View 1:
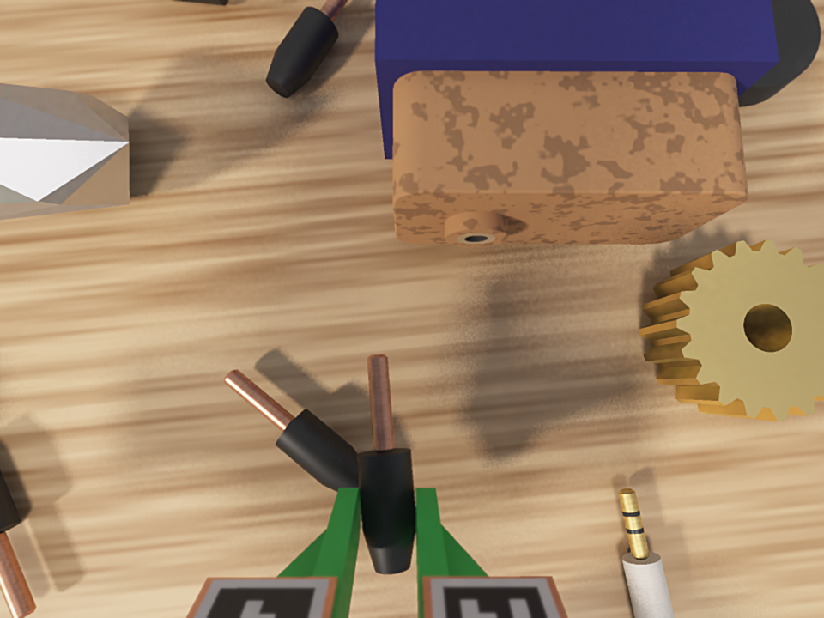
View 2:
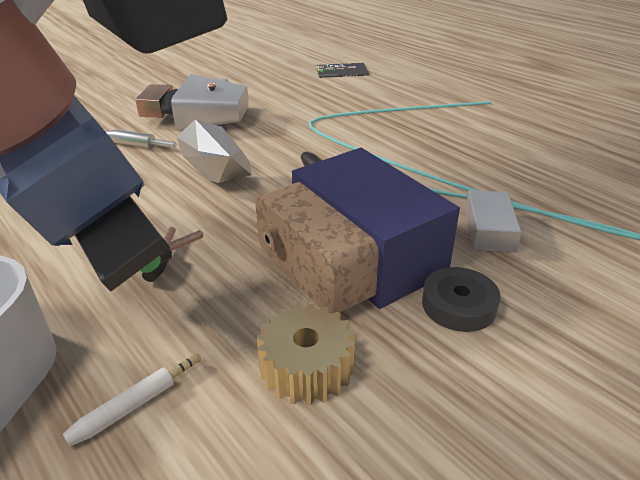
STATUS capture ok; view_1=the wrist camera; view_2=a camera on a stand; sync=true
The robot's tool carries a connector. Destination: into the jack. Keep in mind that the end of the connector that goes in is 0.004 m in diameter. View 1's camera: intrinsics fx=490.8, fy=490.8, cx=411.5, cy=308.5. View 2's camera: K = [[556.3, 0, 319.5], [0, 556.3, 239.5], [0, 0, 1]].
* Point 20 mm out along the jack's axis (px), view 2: (228, 254)
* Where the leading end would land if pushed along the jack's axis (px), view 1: (378, 236)
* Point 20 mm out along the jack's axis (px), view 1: (478, 337)
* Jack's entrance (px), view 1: (476, 238)

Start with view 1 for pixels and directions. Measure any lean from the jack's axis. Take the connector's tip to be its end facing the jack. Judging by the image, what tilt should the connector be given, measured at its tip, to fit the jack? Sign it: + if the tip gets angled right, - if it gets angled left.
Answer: 5°
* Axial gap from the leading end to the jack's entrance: 23.5 mm
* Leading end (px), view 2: (201, 233)
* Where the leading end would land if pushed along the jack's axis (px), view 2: (246, 217)

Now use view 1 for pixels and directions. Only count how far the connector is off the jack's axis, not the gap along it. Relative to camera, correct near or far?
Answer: Far
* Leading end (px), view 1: (377, 354)
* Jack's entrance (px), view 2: (267, 239)
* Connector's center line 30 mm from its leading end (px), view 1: (389, 520)
